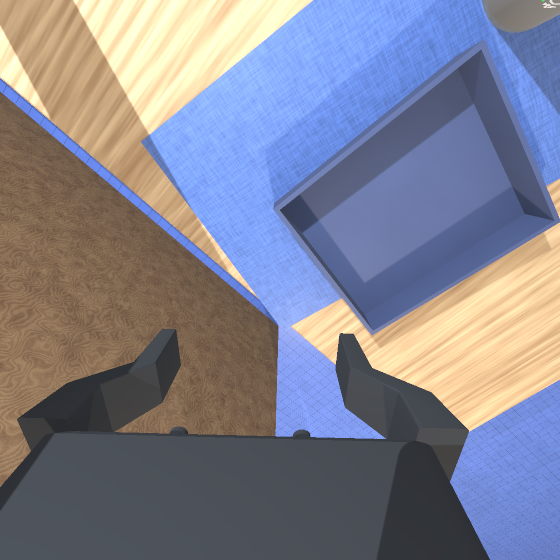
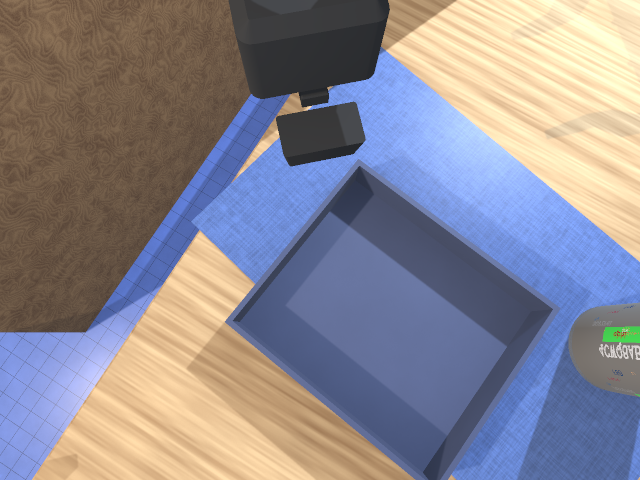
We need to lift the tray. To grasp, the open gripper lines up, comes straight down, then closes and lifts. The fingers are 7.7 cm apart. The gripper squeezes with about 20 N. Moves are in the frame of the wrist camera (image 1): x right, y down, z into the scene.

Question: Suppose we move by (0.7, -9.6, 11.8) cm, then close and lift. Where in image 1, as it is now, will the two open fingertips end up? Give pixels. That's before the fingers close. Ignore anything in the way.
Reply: (233, 209) and (319, 211)

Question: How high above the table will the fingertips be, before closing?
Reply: 2.0 cm

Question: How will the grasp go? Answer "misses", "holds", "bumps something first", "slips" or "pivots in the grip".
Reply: holds

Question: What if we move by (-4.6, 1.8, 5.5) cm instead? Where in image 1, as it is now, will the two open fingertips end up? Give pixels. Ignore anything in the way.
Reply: (139, 355) and (253, 358)

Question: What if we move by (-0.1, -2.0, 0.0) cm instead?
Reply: (177, 306) and (335, 310)

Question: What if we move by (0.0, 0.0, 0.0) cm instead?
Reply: (179, 348) and (338, 351)

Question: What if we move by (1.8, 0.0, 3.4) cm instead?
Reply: (229, 334) and (356, 337)
